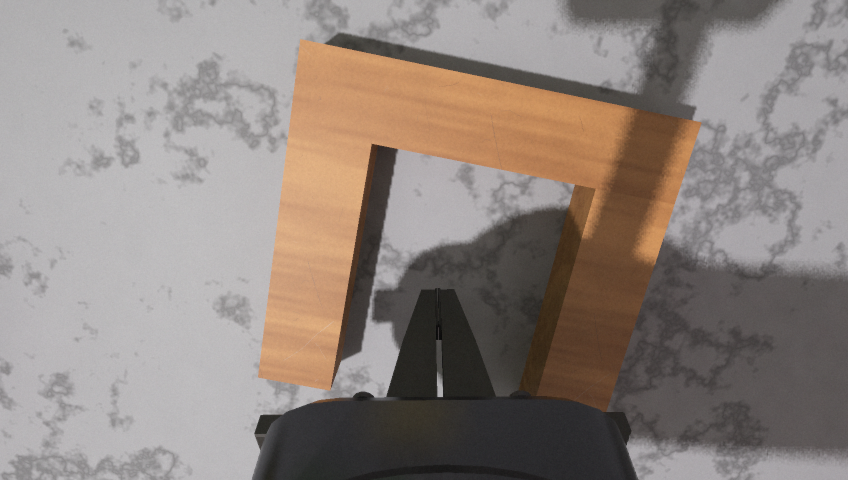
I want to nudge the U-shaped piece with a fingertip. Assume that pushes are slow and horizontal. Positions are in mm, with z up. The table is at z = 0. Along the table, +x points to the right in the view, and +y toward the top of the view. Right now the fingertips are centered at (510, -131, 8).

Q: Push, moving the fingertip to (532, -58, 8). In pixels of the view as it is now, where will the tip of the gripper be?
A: (513, 61)

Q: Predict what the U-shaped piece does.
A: It slides along with almost no turn.
